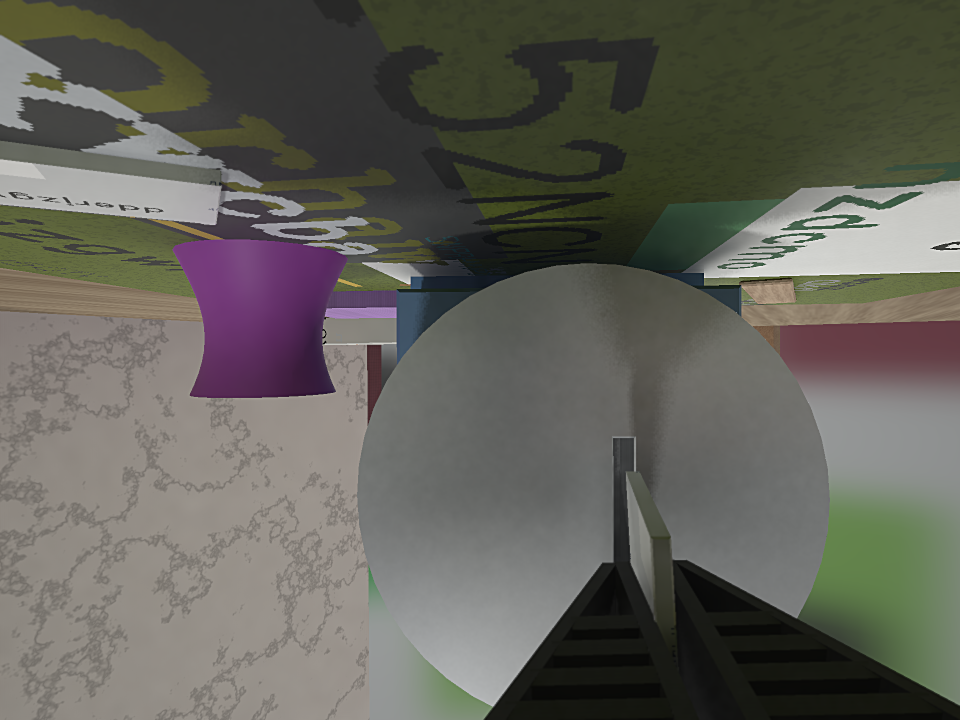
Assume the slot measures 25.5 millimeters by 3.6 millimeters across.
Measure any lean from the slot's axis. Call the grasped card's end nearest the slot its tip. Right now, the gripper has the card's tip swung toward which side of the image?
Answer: Right
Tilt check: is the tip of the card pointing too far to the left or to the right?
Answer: right
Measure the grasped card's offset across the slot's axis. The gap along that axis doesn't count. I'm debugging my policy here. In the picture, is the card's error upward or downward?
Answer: Downward
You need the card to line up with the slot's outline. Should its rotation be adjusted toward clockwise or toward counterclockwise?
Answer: It should be adjusted toward clockwise.
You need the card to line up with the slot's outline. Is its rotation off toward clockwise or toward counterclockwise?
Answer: It's off toward counterclockwise.
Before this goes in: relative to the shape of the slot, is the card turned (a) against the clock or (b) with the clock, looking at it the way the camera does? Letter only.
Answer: a
